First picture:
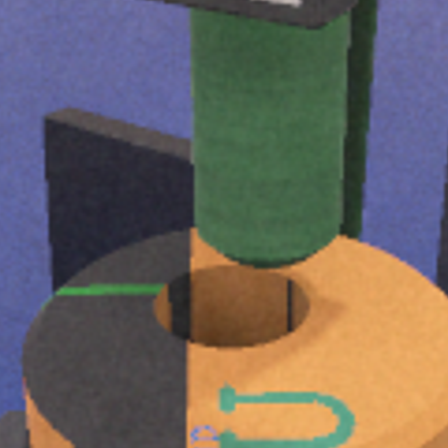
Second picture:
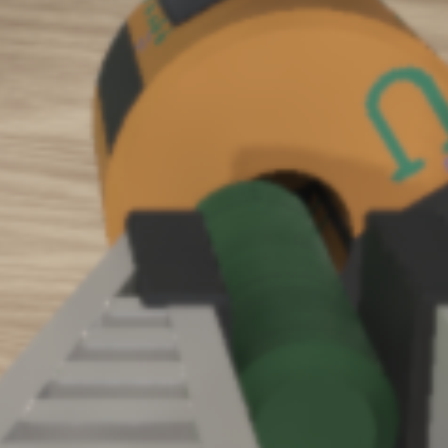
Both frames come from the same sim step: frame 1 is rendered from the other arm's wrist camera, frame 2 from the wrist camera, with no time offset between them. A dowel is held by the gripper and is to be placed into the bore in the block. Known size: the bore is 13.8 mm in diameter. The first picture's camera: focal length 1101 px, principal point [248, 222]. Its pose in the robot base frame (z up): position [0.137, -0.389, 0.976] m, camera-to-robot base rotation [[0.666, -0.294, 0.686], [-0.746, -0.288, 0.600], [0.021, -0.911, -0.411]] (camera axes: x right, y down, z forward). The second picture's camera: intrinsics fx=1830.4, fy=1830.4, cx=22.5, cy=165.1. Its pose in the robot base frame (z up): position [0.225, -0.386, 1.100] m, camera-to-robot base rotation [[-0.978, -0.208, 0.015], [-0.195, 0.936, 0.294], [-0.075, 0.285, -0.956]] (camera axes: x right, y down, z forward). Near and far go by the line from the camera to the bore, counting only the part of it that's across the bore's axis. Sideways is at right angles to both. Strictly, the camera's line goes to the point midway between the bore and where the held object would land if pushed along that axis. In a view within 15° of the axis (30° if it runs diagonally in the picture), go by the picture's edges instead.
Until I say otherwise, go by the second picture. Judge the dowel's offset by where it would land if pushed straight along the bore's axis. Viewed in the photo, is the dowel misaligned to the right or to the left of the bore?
Left
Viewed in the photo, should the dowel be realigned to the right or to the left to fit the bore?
Right
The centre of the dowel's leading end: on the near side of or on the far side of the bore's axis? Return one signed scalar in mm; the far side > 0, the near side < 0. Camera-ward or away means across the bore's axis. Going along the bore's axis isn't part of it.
-3
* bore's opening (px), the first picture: [232, 304]
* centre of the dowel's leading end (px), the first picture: [267, 243]
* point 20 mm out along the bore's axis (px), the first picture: [229, 93]
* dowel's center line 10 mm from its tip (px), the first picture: [268, 141]
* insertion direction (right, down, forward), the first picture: [0.00, 0.88, 0.48]
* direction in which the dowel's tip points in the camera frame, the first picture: [0.00, 0.88, 0.47]
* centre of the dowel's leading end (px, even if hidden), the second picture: [245, 239]
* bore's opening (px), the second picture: [283, 236]
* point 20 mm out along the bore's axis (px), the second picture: [314, 307]
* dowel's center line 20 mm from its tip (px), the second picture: [271, 312]
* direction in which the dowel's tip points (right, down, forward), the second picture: [0.01, -0.27, 0.96]
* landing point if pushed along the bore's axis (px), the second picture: [240, 225]
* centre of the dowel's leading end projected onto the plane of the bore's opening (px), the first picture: [267, 286]
